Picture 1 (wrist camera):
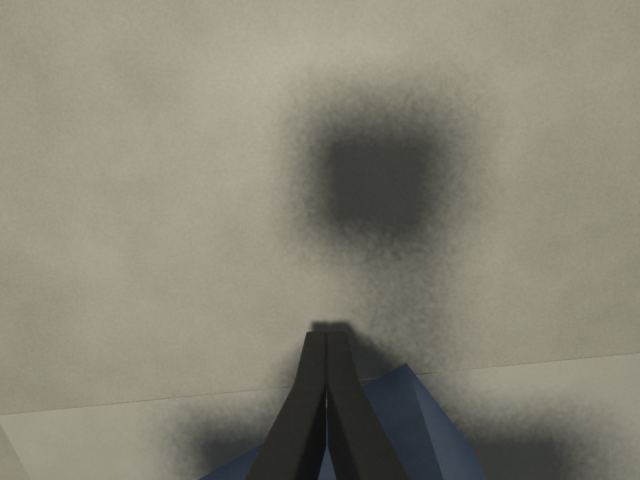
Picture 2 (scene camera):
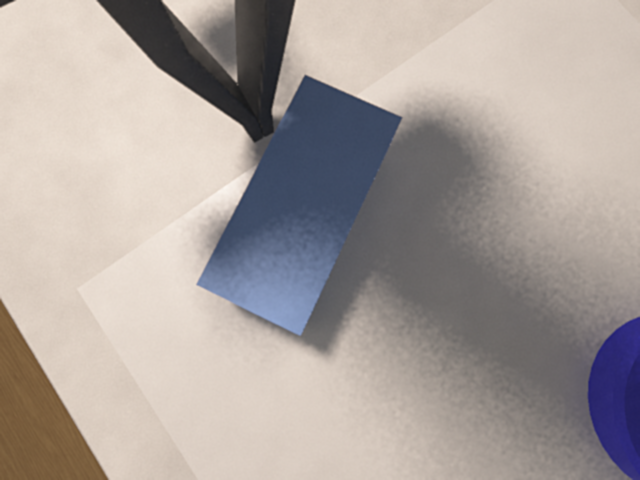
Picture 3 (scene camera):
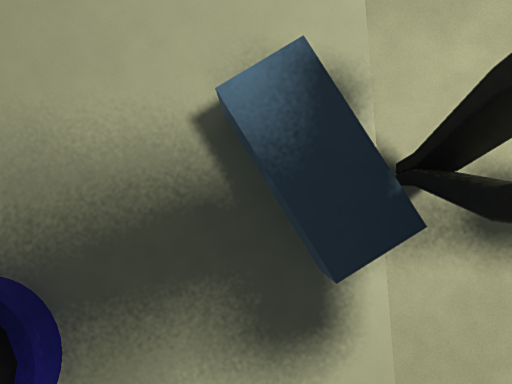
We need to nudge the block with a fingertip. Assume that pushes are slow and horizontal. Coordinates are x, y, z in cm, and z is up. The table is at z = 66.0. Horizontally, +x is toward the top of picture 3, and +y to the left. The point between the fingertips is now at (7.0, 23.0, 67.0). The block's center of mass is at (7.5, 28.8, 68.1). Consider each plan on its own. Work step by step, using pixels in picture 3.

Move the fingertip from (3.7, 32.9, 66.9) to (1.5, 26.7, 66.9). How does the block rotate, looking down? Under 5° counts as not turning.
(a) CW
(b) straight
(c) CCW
Center of mass: (312, 163)
Path: (234, 237) to (348, 278)
Looking along the push, its line passes 5.0 cm right of the center of mass.
Pushing on the right turns it counterclockwise.
Answer: c

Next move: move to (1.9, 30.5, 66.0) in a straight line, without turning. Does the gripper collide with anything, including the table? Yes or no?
Path of the gripper's tip: (416, 175) to (276, 267)
Height above the table: 1.0 cm to 0.0 cm
After 0.7 cm, a finger hits the block at (408, 198).
Answer: Yes

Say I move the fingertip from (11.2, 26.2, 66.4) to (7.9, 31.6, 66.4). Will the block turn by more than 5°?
Center of mass: (312, 163)
Path: (351, 103) to (257, 161)
Looking along the push, its line passes 1.8 cm right of the center of mass.
Pushing on the right turns it counterclockwise.
Answer: Yes

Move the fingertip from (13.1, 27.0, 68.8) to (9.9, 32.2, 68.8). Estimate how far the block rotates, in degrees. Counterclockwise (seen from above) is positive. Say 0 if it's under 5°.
Center of mass: (312, 163)
Path: (349, 52) to (246, 114)
Looking along the push, its line passes 3.8 cm right of the center of mass.
Pushing on the right turns it counterclockwise.
Answer: 41

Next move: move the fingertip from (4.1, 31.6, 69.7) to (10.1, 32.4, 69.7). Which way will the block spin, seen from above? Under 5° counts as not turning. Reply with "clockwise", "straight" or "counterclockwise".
Center of mass: (312, 163)
Path: (257, 230) to (241, 105)
Looking along the push, its line passes 3.2 cm left of the center of mass.
Pushing on the left turns it clockwise.
Answer: clockwise

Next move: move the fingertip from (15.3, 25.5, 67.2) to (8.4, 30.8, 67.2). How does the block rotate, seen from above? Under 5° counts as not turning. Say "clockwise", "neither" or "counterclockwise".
Center of mass: (312, 163)
Path: (367, 26) to (271, 148)
Looking along the push, its line passes 2.2 cm right of the center of mass.
Pushing on the right turns it counterclockwise.
Answer: counterclockwise

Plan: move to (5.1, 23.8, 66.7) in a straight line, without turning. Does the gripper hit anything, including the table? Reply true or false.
Path of the gripper's tip: (416, 175) to (399, 211)
Height above the table: 1.0 cm to 0.7 cm
After 1.0 cm, a finger hits the block at (414, 209).
Answer: true

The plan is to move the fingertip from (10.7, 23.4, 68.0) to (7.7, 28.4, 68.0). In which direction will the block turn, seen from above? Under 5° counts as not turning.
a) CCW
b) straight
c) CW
Center of mass: (312, 163)
Path: (414, 103) to (319, 160)
The line of the push goes through the center of mass.
That leaves almost no lever to turn it.
Answer: b
